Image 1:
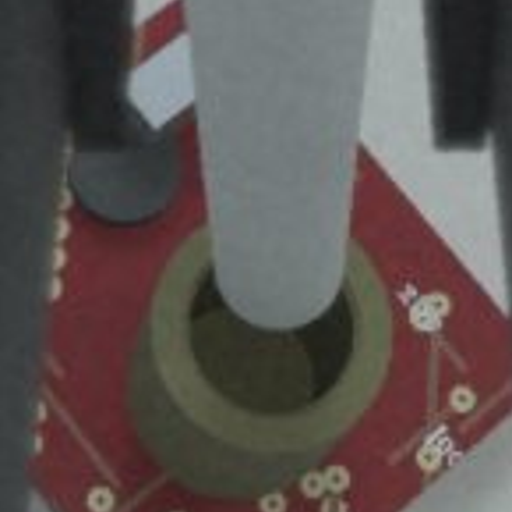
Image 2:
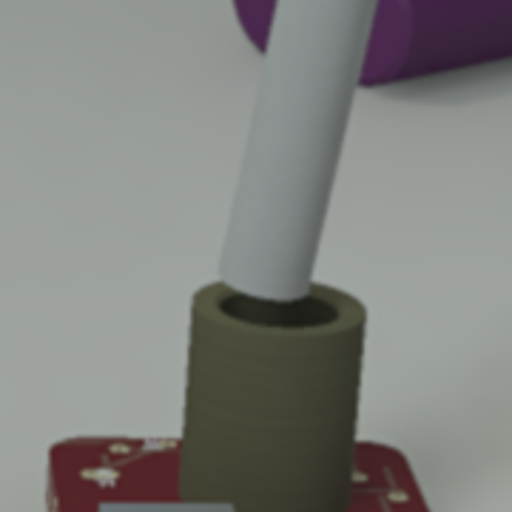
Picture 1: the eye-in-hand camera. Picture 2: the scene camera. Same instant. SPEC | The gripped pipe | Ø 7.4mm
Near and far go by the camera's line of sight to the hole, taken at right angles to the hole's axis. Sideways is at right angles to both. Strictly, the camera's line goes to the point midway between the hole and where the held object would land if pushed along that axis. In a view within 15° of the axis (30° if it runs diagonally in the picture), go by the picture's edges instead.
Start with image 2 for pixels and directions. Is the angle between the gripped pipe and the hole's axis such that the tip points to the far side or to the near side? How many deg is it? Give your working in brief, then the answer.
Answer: Tip at (263, 280)
10 mm back along its center line: (289, 164)
If it were straight, that would be at (272, 160)
The difference has a component of 1.6 px to the near side
At about 3.67 px/mm, that's 1.6 / 3.67 = 0.4 mm
Its rear end leans asin(0.4 / 10) = 2° that way, so its tip points to the far side
Answer: 2° to the far side
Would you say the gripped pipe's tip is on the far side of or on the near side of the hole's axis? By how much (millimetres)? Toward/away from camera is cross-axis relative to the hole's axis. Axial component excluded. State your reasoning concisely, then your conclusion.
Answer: Image 2: tip at (263, 280), hole at (279, 305)
Image 1: tip at (278, 263), hole at (272, 326)
Let g be the gap along the axis, d the offset away from image 2's camera, and s the offset to the right in image 2
s ≈ -1.5 mm
In image 2 it looks 1.9 mm out along the axis: 0.94 g + 0.33 d = 1.9
In image 1 it looks -1.5 mm across the axis (right is positive): 0.89 d - 0.46 s = -1.5
Solving: g = 2.9 mm, d = -2.5 mm
Answer: 2.5 mm to the near side
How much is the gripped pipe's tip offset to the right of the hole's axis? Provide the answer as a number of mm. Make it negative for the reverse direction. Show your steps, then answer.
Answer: Tip at (263, 280), hole at (279, 305)
Gap along the axis ≈ 2.9 mm
Pushed straight in, it lands at (260, 314)
Its miss has a component of 18.4 px left
Scale that way ≈ 12.52 px/mm
Offset = 18.4 / 12.52 = 1.5 mm
Answer: -1.5
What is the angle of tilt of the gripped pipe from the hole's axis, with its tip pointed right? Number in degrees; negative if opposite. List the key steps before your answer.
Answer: Tip at (263, 280)
10 mm back along its center line: (289, 164)
If it were straight, that would be at (272, 160)
The difference has a component of 17.5 px right
At about 12.79 px/mm, that's 17.5 / 12.79 = 1.4 mm
Its rear end leans asin(1.4 / 10) = 8° that way, so its tip points left
Answer: -8
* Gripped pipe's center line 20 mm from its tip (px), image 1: (278, 174)
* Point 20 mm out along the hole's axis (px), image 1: (327, 236)
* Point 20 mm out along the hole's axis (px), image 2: (298, 67)
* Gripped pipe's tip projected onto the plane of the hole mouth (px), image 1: (271, 276)
